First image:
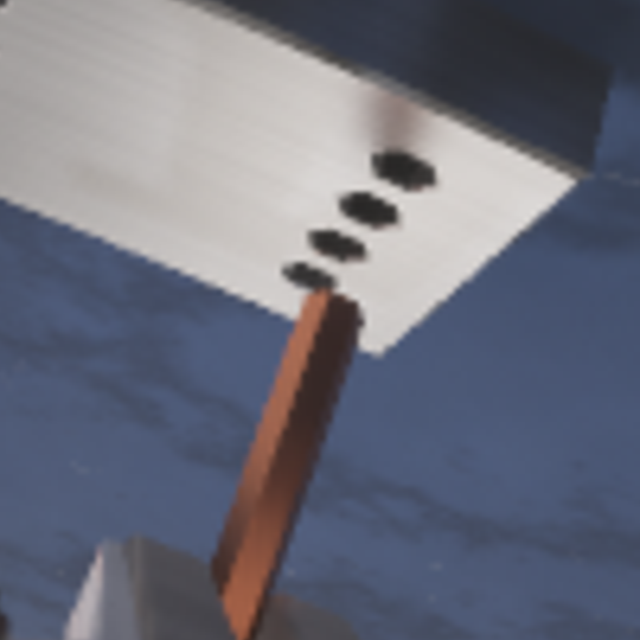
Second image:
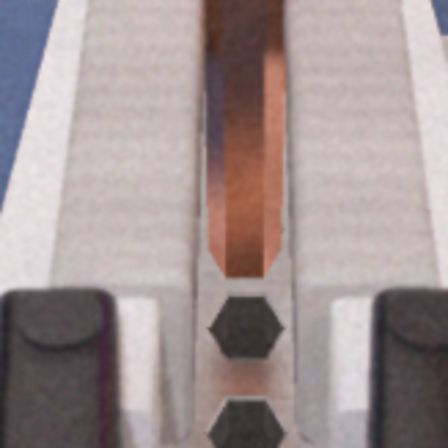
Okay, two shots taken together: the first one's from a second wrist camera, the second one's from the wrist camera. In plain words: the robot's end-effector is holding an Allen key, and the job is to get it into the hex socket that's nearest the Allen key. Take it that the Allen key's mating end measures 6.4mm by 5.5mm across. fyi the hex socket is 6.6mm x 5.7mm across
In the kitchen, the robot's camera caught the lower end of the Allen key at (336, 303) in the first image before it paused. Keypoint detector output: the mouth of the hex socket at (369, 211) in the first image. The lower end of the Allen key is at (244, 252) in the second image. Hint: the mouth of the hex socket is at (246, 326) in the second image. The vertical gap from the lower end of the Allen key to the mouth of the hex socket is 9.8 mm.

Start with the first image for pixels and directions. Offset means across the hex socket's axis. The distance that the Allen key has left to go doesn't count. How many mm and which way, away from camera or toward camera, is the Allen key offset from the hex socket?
2 mm away from the camera.
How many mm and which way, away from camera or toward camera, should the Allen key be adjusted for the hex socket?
2 mm toward the camera.
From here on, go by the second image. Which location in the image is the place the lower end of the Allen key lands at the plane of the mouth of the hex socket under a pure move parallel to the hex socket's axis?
(245, 303)
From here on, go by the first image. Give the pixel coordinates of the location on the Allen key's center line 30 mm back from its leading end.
(237, 590)
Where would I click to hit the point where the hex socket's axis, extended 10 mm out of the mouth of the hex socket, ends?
(342, 297)
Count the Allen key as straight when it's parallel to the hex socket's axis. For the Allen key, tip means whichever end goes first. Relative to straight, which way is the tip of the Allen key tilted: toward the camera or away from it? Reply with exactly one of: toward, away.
toward
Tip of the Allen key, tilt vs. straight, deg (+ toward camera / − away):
3°
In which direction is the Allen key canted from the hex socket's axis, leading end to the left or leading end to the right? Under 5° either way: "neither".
neither
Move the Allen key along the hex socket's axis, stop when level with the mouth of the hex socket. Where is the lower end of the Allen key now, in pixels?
(362, 220)
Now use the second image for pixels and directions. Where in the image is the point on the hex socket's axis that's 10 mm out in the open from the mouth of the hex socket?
(245, 274)
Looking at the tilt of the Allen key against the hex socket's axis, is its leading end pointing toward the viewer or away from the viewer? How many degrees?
Toward, 3°
